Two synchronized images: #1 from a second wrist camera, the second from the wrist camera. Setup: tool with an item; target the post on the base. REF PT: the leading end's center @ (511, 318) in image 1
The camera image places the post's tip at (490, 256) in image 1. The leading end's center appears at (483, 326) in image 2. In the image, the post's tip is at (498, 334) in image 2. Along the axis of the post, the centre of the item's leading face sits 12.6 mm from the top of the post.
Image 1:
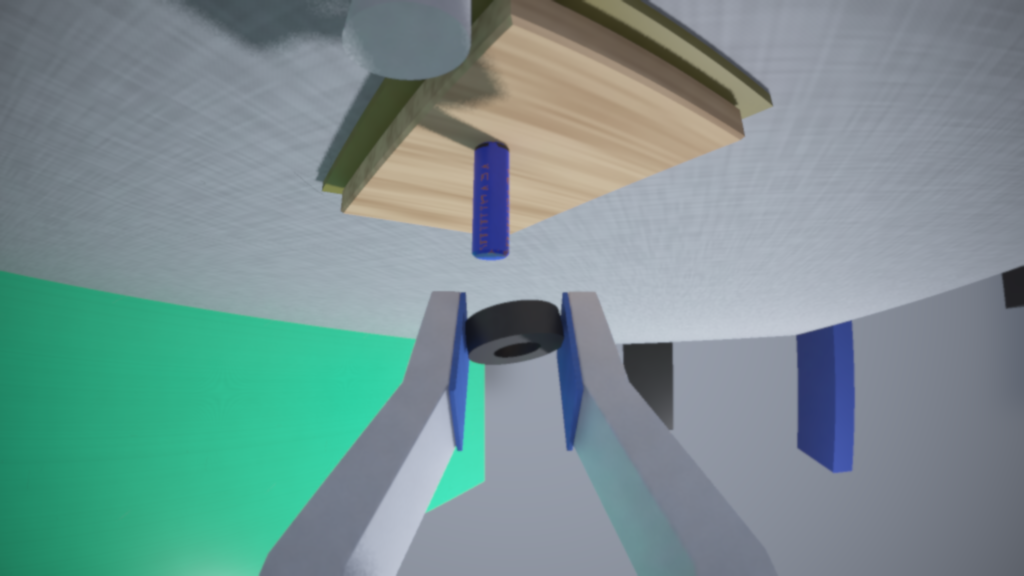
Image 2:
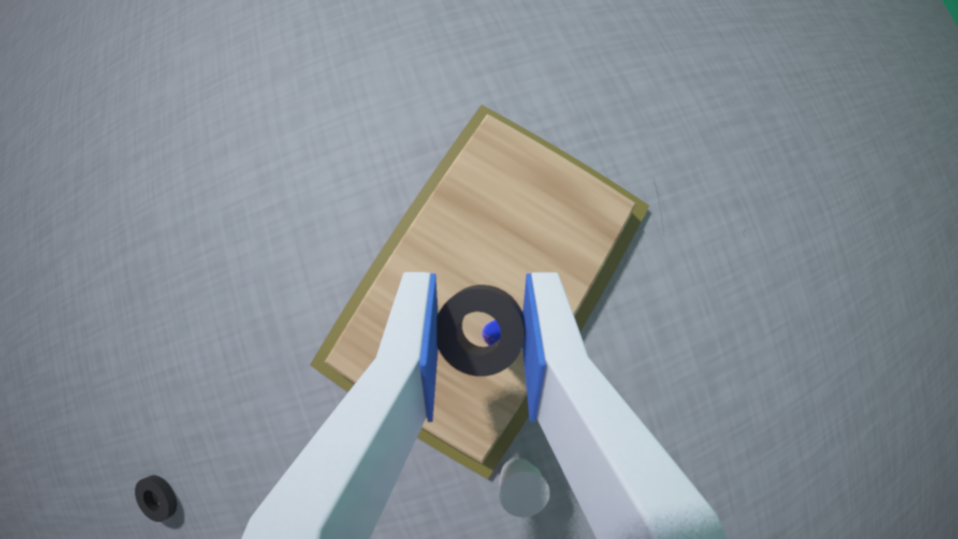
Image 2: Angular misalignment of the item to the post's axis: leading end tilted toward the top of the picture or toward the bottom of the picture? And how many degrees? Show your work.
Leading end at (483, 326)
10 mm back along its center line: (476, 337)
If it were straight, that would be at (484, 326)
The difference has a component of 11.5 px toward the bottom of the picture
At about 4.71 px/mm, that's 11.5 / 4.71 = 2.4 mm
Its back end leans asin(2.4 / 10) = 14° that way, so its leading end points toward the top of the picture
=> 14° up

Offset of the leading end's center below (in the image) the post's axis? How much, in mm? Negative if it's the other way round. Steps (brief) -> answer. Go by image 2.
Leading end at (483, 326), post at (498, 334)
Gap along the axis ≈ 12.6 mm
Pushed straight on, it lands at (481, 326)
Its miss has a component of 7.5 px toward the top of the picture
Scale that way ≈ 3.8 px/mm
Offset = 7.5 / 3.8 = 2.0 mm
=> -2.0

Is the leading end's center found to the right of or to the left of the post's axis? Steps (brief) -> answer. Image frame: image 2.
Leading end at (483, 326), post at (498, 334)
Gap along the axis ≈ 12.6 mm
Pushed straight on, it lands at (481, 326)
Its miss has a component of 16.7 px to the left
Scale that way ≈ 3.81 px/mm
Offset = 16.7 / 3.81 = 4.4 mm
=> Left

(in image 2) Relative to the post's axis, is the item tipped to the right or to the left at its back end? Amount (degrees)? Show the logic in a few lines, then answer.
Leading end at (483, 326)
10 mm back along its center line: (476, 337)
If it were straight, that would be at (484, 326)
The difference has a component of 7.9 px to the left
At about 4.72 px/mm, that's 7.9 / 4.72 = 1.7 mm
Its back end leans asin(1.7 / 10) = 10° that way, so its leading end points to the right
=> 10° left
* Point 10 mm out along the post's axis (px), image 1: (490, 304)
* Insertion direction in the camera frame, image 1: [0.00, -0.99, 0.17]
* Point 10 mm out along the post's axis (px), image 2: (501, 334)
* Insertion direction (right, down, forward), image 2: [-0.01, 0.14, 0.99]
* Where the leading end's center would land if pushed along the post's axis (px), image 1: (511, 259)

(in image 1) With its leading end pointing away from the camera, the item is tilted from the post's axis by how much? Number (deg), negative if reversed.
14

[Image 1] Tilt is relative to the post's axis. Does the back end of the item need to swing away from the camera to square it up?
Yes

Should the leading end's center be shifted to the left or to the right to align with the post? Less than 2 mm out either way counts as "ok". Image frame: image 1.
Left

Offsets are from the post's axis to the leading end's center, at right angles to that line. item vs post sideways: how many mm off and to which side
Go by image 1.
4.4 mm, right
